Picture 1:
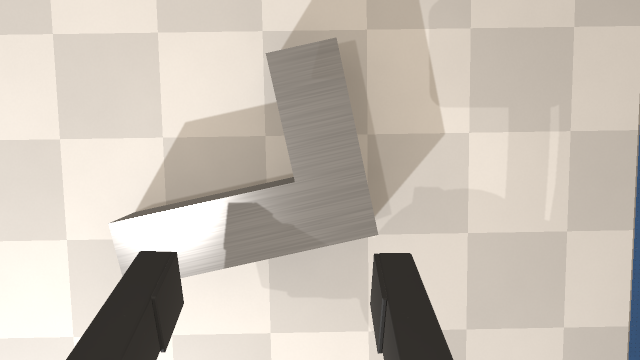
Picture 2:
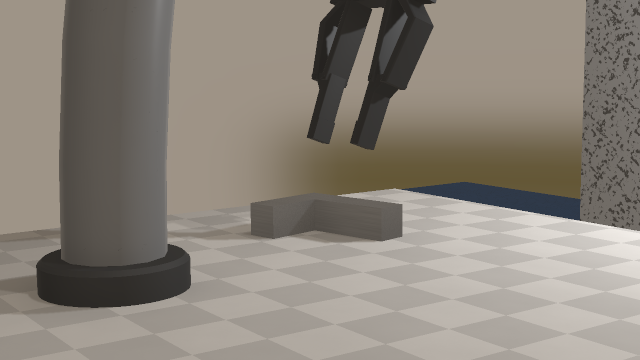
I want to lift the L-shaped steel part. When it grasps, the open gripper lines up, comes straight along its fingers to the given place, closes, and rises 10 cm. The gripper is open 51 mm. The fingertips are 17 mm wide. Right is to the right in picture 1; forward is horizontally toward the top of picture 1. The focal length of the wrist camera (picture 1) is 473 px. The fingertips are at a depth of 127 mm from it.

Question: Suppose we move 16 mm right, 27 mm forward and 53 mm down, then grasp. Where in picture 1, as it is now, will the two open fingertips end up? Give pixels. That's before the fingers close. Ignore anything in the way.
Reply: (262, 164) and (399, 165)

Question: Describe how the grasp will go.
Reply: A finger hits the L-shaped steel part on the way in.

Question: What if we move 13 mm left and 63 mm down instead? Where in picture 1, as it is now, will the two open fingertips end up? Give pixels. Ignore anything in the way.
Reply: (192, 230) and (320, 231)

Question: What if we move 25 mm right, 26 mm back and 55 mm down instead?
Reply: (287, 301) and (418, 302)
